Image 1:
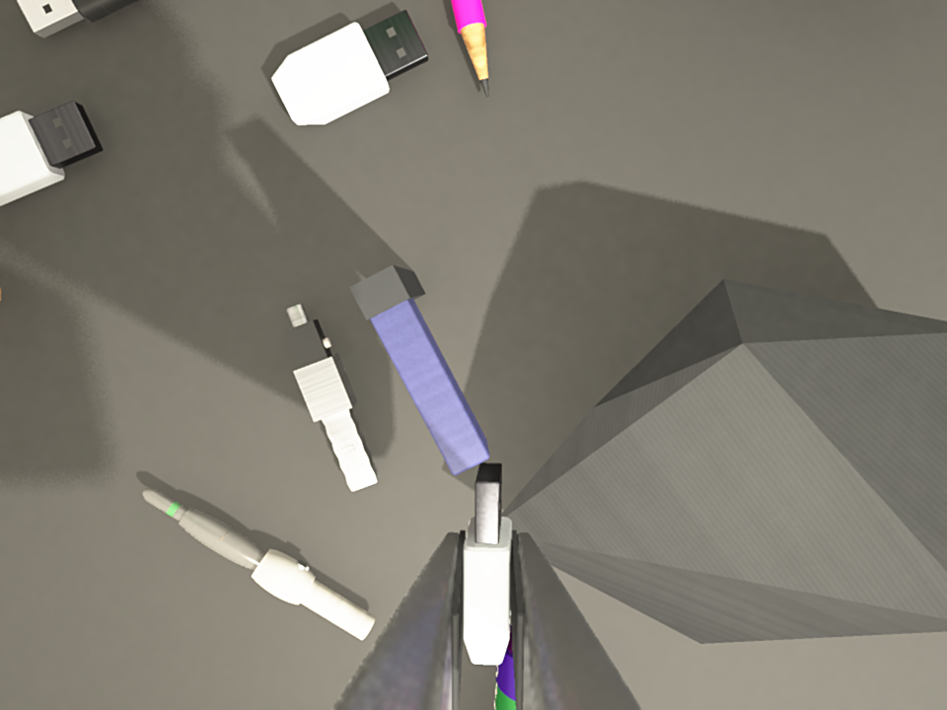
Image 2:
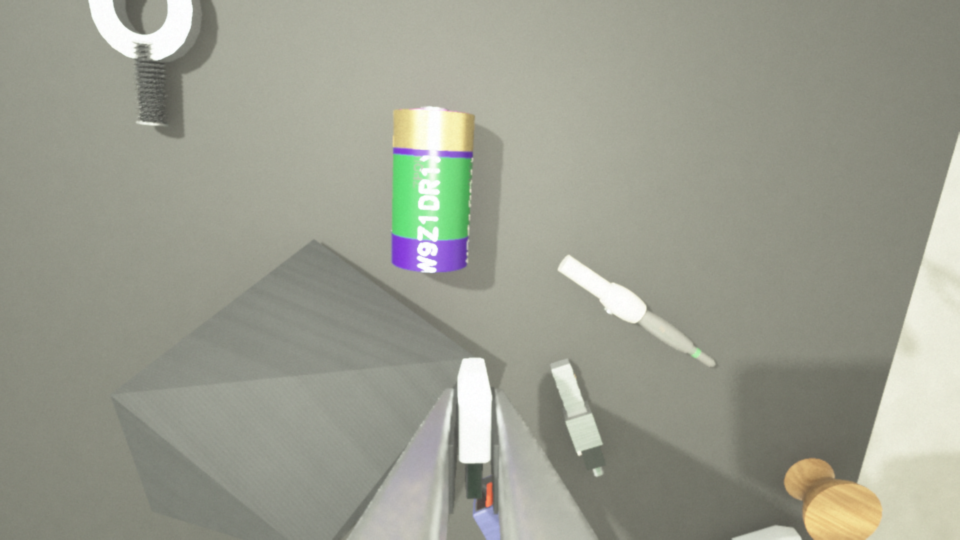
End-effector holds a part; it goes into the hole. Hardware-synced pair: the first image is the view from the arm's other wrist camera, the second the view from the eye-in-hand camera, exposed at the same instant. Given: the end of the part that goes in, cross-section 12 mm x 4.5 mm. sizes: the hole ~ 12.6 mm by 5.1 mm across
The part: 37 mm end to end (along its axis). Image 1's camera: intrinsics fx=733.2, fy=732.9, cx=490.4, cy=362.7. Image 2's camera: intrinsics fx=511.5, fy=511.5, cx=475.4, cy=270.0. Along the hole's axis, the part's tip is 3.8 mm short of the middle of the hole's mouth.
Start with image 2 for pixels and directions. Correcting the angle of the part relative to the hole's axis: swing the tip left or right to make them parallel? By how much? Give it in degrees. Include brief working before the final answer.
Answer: Tip at (473, 486)
30 mm back along its center line: (473, 388)
If it were straight, that would be at (423, 401)
The difference has a component of 49.5 px right
At about 3.66 px/mm, that's 49.5 / 3.66 = 13.5 mm
Its back end leans asin(13.5 / 30) = 27° that way, so its tip points left
=> right, 27°

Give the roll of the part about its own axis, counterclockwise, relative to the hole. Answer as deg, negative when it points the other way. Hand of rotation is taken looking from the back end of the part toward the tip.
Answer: 7

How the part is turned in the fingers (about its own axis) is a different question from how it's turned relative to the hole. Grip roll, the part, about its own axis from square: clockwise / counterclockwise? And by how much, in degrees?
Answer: counterclockwise, 3°
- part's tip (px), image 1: (489, 472)
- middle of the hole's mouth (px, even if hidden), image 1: (471, 457)
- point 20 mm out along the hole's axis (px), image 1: (518, 547)
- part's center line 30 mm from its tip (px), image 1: (488, 617)
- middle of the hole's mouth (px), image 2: (485, 492)
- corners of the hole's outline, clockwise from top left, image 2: (477, 482), (493, 476), (492, 504), (476, 511)
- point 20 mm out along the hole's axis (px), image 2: (453, 437)
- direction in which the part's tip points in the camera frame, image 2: [-0.01, 0.99, 0.17]
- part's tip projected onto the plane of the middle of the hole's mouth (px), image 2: (479, 497)
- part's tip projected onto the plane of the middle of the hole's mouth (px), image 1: (479, 454)

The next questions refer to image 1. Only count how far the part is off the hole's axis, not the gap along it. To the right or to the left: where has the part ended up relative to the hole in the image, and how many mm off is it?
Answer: To the right, 1.7 mm
